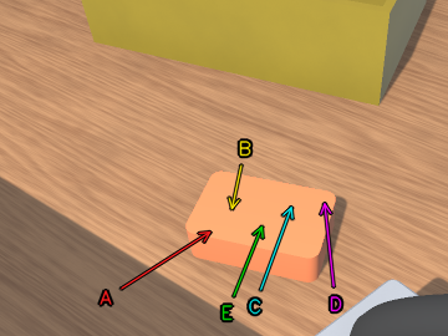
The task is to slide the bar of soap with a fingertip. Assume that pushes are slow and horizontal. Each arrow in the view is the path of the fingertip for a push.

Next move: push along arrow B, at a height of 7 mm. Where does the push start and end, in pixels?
From [241, 165] to [232, 208]

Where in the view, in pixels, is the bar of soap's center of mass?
[263, 224]

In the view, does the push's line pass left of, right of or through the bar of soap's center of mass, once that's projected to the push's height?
Left of it

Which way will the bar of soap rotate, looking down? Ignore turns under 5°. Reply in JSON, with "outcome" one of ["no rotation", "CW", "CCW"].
{"outcome": "CCW"}
